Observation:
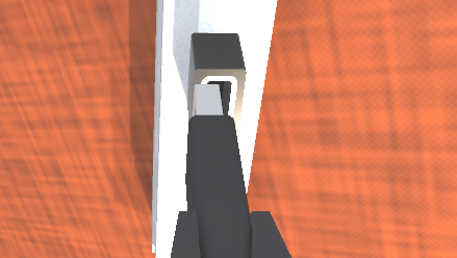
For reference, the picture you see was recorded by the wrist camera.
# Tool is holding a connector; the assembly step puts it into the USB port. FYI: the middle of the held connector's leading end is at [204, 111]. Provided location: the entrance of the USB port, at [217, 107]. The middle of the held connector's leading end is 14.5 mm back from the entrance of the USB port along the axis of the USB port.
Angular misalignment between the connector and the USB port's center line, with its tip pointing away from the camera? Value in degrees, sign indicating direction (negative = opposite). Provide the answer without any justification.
0
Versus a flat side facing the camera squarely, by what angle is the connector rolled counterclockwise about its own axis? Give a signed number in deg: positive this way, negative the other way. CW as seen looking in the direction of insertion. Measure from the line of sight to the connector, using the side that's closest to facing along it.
-9
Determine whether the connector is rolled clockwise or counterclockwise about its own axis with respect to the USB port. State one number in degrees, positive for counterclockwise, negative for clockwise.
1
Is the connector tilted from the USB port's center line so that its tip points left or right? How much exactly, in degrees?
0°
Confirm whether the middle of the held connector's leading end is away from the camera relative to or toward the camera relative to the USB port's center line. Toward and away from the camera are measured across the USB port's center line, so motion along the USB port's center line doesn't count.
toward
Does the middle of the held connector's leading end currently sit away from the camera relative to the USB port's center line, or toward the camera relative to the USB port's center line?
toward
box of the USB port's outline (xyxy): [202, 80, 232, 132]
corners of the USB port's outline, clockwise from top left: [207, 80], [232, 81], [226, 132], [202, 132]
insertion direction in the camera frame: [0.00, -0.71, 0.70]
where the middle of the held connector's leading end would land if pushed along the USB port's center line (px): [200, 71]
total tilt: 0°
